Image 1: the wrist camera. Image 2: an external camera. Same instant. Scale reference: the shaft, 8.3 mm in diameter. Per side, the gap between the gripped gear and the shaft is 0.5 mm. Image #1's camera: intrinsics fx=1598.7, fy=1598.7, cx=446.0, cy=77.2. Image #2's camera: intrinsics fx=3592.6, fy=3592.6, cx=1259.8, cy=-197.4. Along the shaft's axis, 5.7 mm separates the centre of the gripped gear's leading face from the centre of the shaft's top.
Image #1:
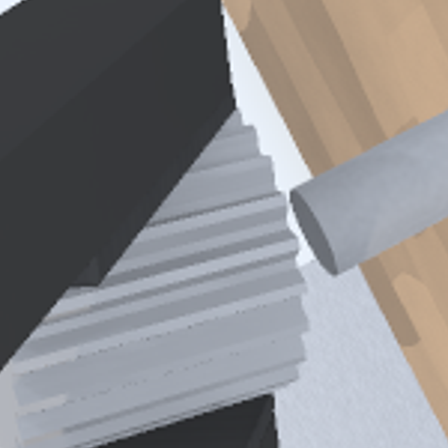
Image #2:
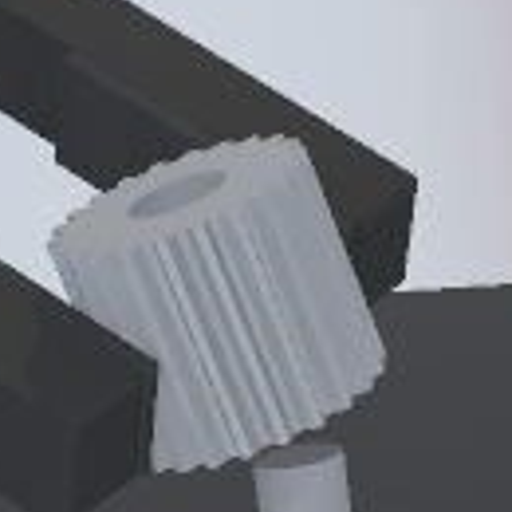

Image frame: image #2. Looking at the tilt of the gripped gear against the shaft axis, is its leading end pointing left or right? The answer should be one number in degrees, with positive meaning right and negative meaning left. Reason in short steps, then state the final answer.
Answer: Leading end at (261, 404)
20 mm back along its center line: (185, 218)
If it were straight, that would be at (234, 198)
The difference has a component of 50.7 px left
At about 11.13 px/mm, that's 50.7 / 11.13 = 4.6 mm
Its rear end leans asin(4.6 / 20) = 13° that way, so its leading end points right
Answer: 13
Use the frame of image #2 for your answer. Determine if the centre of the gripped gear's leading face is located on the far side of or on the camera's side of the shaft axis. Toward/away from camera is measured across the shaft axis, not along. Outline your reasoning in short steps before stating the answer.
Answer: Image #2: leading end at (261, 404), shaft at (298, 455)
Image #1: leading end at (247, 242), shaft at (312, 233)
Let g be the gap along the axis, d the offset away from image #2's camera, and s the offset to the right in image #2
s ≈ -2.7 mm
In image #2 it looks 5.3 mm out along the axis: 0.97 g + 0.24 d = 5.3
In image #1 it looks -1.8 mm across the axis (down is positive): 0.91 d + 0.42 s = -1.8
Solving: g = 5.6 mm, d = -0.7 mm
Answer: Camera's side
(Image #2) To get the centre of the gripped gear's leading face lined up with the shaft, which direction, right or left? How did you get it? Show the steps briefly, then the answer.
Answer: Leading end at (261, 404), shaft at (298, 455)
Gap along the axis ≈ 5.7 mm
Pushed straight on, it lands at (269, 462)
Its miss has a component of 29.4 px left
Scale that way ≈ 10.94 px/mm
Offset = 29.4 / 10.94 = 2.7 mm
Answer: Right
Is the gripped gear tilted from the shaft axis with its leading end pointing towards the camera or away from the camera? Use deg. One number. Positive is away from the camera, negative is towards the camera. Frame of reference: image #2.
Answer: 7
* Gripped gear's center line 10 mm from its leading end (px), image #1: (131, 272)
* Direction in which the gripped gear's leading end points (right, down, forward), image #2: [0.28, 0.92, 0.28]
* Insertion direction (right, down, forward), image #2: [0.10, 0.99, 0.10]
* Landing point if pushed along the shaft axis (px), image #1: (307, 211)
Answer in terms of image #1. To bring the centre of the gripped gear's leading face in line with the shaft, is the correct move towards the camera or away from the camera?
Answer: Away
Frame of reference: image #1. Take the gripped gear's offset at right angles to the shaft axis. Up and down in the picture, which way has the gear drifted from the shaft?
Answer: Up
